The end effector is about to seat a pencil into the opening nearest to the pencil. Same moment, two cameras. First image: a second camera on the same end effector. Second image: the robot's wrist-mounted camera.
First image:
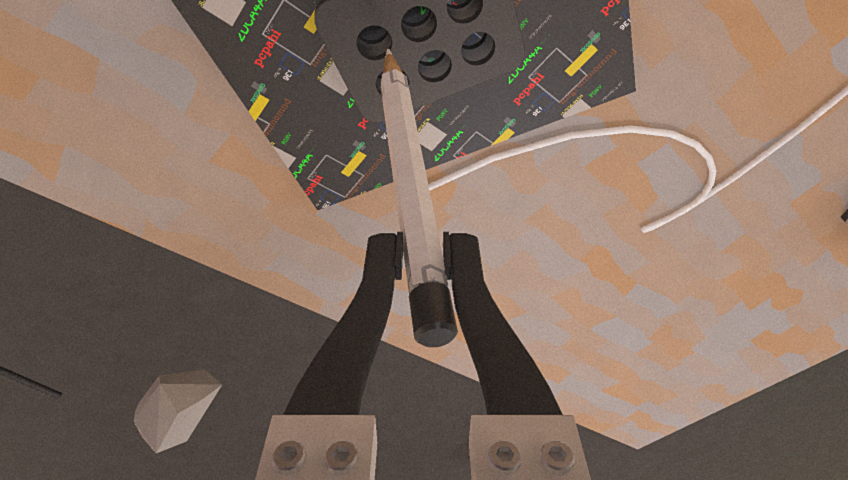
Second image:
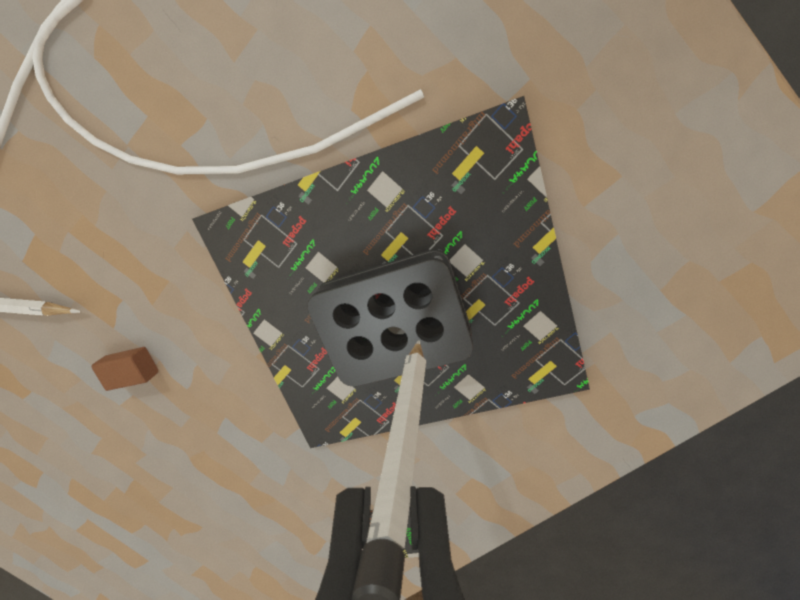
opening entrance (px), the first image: (374, 43)
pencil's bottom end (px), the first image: (388, 50)
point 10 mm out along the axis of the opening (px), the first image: (376, 54)
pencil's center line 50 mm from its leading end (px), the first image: (401, 130)
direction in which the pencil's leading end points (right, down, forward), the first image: [-0.13, -0.73, 0.67]
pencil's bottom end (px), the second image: (418, 341)
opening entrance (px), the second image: (429, 329)
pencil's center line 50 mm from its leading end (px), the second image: (409, 399)
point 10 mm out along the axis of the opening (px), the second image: (428, 339)
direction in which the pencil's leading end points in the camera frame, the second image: [0.11, -0.32, 0.94]
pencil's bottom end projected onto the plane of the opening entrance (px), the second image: (420, 331)
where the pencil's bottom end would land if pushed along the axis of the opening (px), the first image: (386, 38)

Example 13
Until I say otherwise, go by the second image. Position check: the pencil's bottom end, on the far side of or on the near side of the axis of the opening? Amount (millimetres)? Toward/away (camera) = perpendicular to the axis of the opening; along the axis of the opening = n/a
far side, 1.8 mm

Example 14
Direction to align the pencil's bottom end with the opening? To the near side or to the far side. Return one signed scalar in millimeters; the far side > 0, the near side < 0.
-1.8

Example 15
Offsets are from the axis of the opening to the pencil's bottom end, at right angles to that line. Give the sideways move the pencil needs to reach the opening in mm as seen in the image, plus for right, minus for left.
+4.5 mm

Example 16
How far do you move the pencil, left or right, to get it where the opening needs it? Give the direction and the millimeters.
4.5 mm right

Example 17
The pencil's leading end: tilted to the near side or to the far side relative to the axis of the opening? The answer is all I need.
far side

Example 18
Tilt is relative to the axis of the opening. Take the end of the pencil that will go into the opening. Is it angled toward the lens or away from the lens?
Away from the lens
